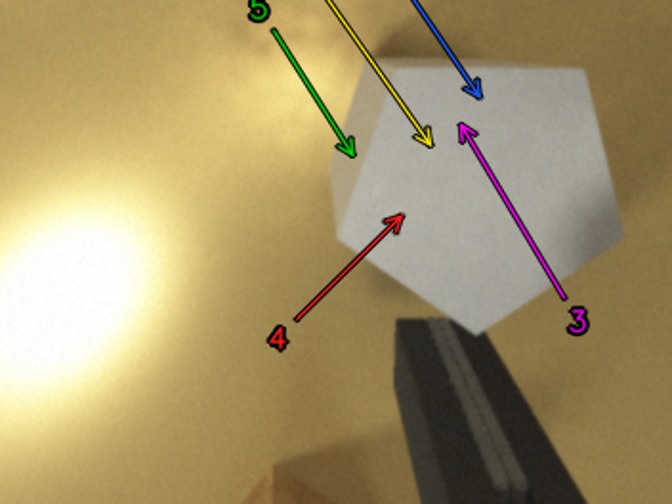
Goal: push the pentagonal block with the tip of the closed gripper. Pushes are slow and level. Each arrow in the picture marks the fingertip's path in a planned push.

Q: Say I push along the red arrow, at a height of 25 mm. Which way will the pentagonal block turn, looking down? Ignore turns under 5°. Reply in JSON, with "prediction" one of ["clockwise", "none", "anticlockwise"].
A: {"prediction": "none"}
